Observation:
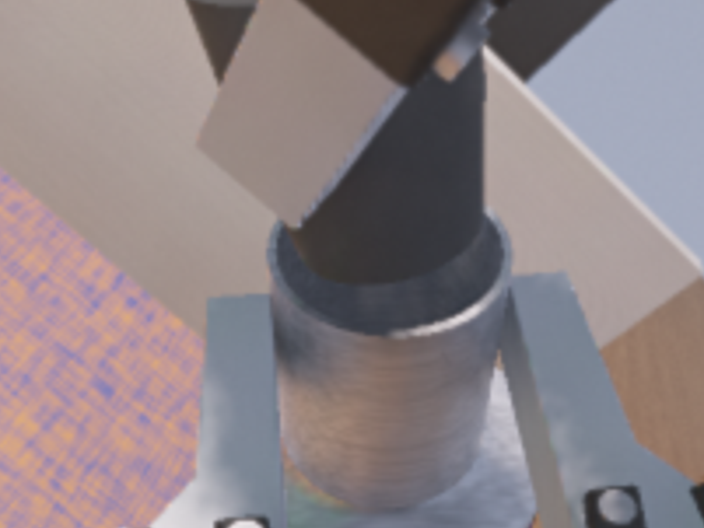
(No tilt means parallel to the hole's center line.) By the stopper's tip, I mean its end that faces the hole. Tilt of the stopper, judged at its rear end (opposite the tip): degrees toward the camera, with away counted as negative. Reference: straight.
-7.5°

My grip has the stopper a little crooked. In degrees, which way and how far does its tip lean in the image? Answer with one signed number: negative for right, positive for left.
-13.2°

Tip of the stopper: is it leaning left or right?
Right.

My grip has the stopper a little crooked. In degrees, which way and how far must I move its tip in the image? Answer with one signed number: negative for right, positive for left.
13.2°
